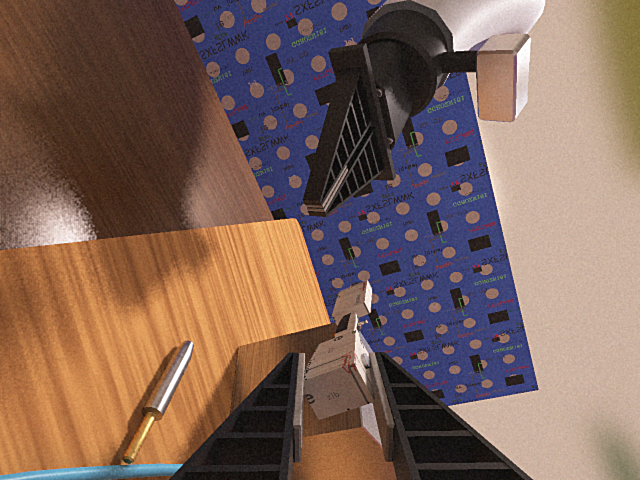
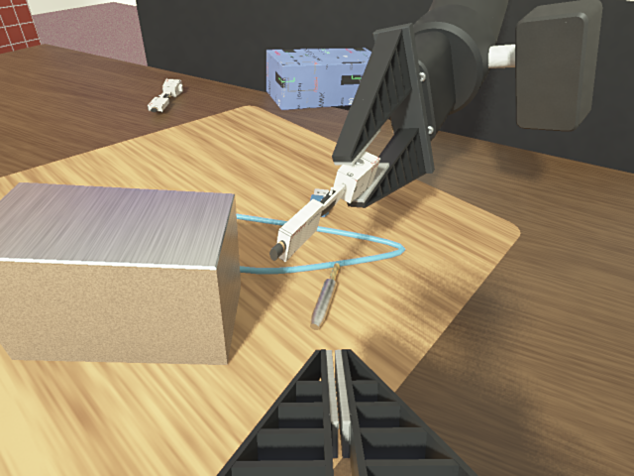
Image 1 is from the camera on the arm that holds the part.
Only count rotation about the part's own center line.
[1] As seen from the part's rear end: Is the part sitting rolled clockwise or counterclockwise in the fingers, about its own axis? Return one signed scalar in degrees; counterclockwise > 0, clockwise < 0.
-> 27
